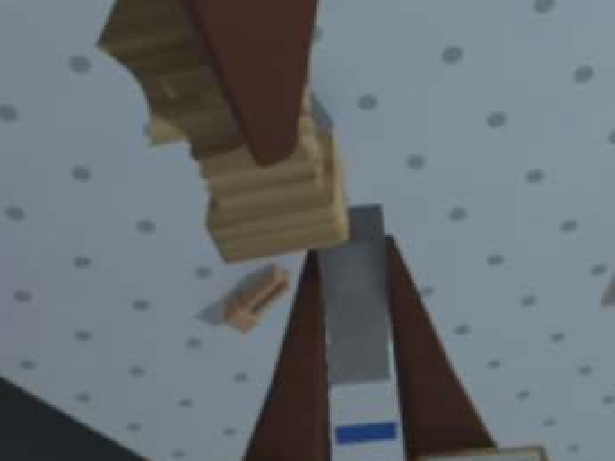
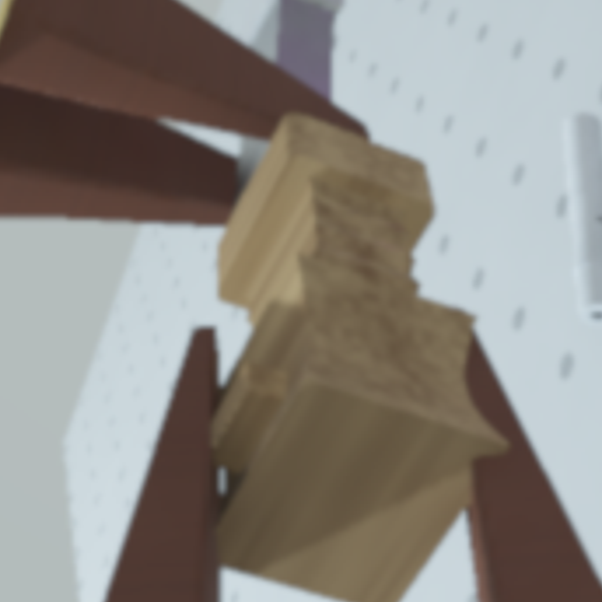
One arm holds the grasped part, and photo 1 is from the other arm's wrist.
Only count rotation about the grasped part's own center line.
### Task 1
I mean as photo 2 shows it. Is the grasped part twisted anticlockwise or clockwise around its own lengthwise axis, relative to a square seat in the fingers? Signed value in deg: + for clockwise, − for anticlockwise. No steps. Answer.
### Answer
29
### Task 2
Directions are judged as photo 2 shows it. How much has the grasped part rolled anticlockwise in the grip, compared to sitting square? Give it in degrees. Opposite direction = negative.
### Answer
-29
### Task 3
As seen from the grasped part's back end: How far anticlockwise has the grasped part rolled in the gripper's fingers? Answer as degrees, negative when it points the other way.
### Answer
-29
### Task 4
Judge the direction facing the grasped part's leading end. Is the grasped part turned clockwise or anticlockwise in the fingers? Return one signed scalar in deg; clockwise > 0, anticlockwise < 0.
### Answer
-29
